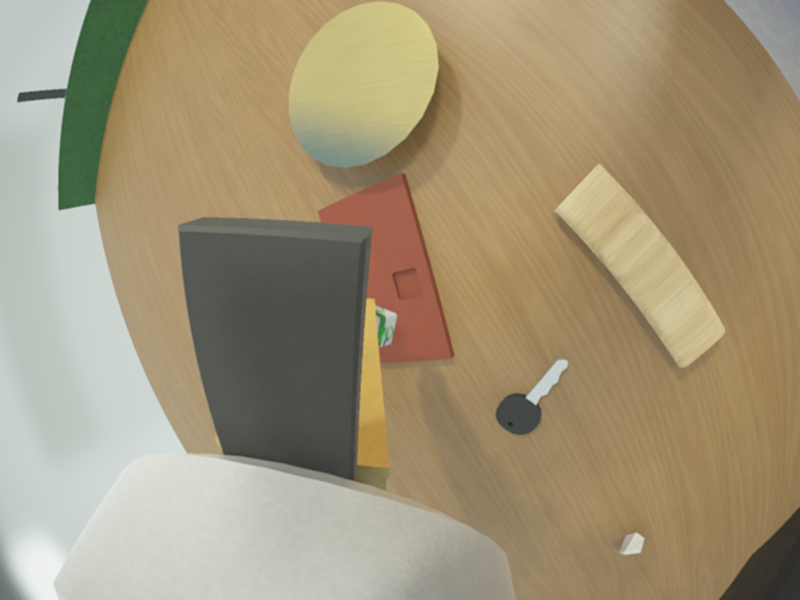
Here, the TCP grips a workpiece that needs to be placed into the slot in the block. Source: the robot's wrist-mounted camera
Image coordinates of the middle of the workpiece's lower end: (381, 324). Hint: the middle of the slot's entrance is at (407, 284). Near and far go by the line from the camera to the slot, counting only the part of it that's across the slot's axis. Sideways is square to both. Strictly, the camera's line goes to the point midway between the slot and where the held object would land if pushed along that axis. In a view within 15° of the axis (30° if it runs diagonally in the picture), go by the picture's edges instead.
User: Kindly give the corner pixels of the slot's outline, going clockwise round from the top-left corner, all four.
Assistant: (391, 273), (415, 267), (423, 295), (399, 300)
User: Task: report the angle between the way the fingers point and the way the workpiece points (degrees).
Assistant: 36
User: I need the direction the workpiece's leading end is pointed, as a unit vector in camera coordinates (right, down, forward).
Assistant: [0.53, -0.07, 0.84]
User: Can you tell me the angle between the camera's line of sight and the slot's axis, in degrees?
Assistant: 32
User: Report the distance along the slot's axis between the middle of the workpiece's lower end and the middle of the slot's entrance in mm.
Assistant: 36 mm
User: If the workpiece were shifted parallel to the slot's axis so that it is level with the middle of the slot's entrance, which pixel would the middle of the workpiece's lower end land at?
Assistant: (414, 305)
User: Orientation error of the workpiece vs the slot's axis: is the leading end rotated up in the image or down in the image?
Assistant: down
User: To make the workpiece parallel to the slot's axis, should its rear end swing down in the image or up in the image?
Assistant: down
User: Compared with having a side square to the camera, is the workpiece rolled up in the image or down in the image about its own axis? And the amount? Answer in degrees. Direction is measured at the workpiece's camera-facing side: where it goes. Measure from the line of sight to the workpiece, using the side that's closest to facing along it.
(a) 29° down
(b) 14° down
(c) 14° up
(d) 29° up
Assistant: a
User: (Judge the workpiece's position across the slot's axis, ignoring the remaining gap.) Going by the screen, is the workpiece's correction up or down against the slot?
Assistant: The correction is up on the screen.
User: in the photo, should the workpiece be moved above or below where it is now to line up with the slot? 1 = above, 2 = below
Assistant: 1
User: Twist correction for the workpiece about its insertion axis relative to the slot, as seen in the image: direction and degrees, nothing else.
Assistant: counterclockwise 26°
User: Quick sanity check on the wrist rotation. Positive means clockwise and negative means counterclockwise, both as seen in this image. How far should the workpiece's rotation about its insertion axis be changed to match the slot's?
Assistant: -26°
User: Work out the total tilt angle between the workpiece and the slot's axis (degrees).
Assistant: 11
